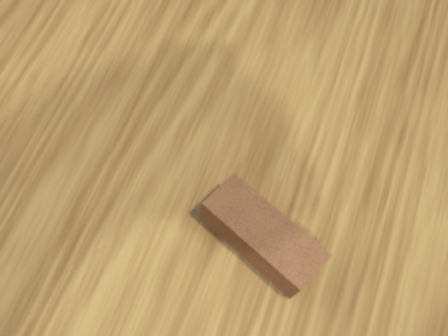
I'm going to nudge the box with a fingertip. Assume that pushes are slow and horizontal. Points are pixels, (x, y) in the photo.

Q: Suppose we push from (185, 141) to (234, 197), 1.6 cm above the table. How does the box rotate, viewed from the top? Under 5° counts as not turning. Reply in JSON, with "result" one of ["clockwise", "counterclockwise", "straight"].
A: {"result": "straight"}
